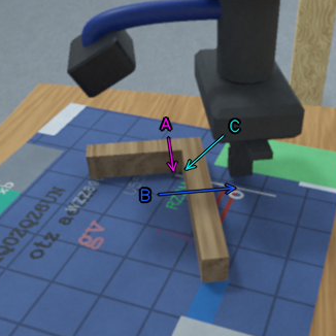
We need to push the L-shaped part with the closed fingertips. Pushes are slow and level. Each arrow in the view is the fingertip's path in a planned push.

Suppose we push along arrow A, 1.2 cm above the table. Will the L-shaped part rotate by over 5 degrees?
No.
